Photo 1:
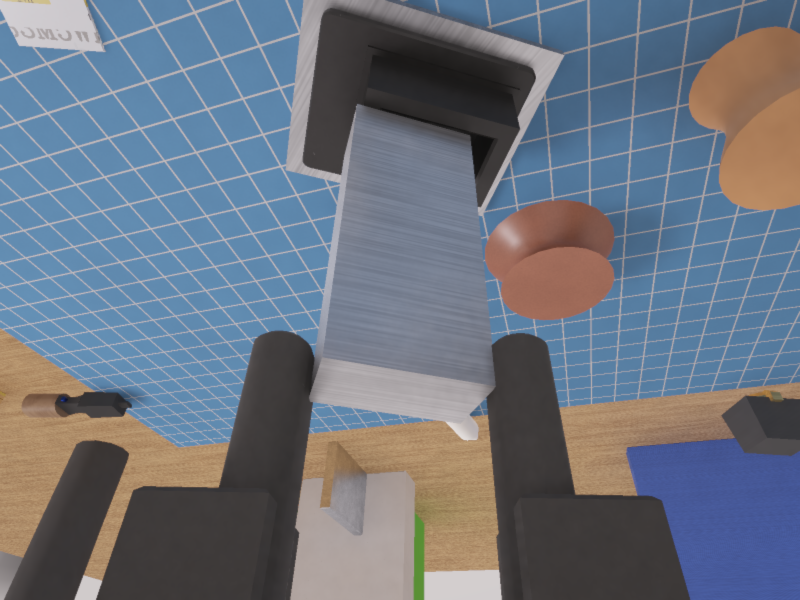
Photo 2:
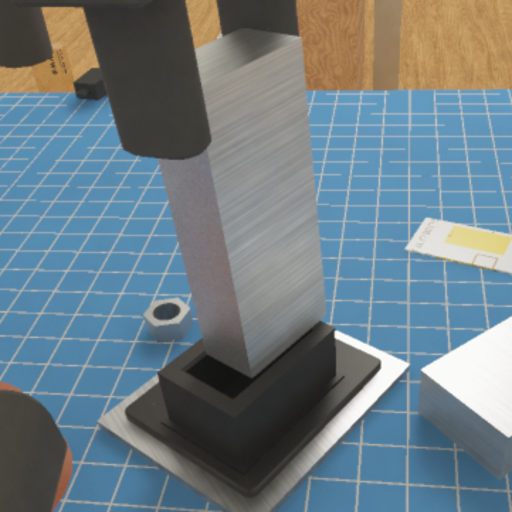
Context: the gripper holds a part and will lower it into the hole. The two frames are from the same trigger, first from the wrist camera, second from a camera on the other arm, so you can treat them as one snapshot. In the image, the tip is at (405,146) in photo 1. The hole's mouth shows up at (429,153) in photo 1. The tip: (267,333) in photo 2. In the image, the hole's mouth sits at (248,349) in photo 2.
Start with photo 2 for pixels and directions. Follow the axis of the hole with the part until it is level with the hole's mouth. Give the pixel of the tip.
(267,336)

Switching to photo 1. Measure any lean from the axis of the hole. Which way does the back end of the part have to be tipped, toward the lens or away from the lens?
Toward the lens

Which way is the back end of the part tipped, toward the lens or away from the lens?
Away from the lens

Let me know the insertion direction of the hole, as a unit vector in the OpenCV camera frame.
[0.03, -0.76, 0.64]

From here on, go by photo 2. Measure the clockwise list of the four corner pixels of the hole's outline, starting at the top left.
(184,369), (261,308), (309,330), (233,396)

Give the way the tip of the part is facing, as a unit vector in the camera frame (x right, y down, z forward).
[0.10, 0.75, 0.65]

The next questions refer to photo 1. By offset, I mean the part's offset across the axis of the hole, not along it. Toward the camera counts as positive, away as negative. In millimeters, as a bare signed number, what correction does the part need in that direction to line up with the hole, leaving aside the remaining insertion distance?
-3

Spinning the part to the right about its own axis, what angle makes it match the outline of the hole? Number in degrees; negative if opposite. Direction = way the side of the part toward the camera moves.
-2

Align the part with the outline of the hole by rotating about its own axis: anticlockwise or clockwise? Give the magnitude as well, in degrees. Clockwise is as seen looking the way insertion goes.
anticlockwise, 2°

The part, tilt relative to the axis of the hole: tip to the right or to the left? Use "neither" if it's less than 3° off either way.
neither

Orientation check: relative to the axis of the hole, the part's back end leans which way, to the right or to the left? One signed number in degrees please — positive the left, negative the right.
0

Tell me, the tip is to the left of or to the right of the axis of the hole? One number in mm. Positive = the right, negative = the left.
-8

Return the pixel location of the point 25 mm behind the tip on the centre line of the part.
(404,198)

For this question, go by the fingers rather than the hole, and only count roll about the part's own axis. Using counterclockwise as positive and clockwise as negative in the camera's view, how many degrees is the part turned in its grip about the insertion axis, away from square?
-17°

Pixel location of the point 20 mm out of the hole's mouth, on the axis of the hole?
(430,191)

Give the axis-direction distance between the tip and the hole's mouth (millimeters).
1 mm

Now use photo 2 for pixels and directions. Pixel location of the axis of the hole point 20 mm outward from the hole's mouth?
(241,299)

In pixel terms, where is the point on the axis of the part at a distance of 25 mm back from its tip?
(256,269)

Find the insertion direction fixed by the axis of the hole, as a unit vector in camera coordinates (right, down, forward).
[0.06, 0.74, 0.67]

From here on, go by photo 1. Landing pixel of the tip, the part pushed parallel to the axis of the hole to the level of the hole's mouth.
(405,144)

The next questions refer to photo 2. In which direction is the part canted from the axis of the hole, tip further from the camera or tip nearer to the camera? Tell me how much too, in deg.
nearer, 1°

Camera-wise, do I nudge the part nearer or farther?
nearer

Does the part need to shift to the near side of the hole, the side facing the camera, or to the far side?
near
